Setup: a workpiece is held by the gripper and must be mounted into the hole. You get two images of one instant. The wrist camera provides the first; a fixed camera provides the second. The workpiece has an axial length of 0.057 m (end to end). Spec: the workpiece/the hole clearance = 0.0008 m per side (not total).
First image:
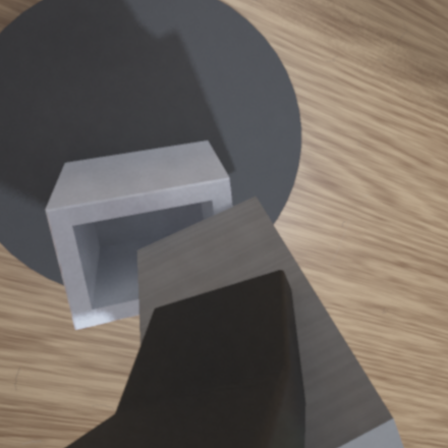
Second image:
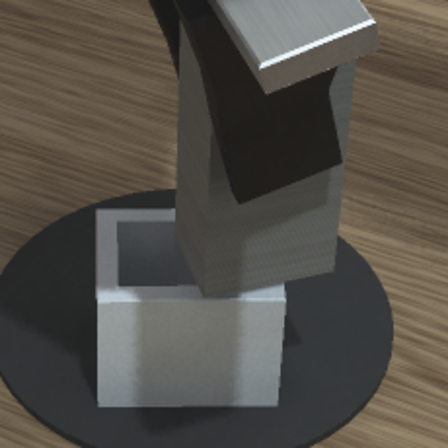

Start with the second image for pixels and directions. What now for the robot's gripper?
Turn the workpiece 16° clockwise, as seen from its tail end. Shift the workpiece 13.5 mm to the left and 1.5 mm away from the viewer. Then guide it straight in.

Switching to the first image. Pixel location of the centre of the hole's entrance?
(151, 254)

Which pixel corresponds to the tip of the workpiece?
(213, 256)

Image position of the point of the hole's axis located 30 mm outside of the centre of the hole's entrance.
(160, 348)

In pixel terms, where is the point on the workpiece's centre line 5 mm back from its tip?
(217, 269)

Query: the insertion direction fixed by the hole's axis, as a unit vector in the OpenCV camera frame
[-0.24, -0.28, 0.93]

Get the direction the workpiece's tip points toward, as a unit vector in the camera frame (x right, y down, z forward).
[-0.24, -0.31, 0.92]

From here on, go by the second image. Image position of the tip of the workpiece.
(253, 253)

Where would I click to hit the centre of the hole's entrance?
(188, 252)

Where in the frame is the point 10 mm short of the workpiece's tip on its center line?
(255, 217)

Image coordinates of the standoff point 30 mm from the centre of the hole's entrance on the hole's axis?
(192, 138)

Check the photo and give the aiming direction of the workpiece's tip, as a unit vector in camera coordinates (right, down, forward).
[0.01, 0.74, 0.68]

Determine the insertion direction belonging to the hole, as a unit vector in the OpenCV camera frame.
[0.01, 0.76, 0.65]

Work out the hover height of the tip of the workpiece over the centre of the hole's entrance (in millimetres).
1.7

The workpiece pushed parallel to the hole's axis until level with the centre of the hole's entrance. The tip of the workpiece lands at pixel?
(253, 260)

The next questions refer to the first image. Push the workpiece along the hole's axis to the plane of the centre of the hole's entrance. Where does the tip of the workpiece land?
(212, 253)
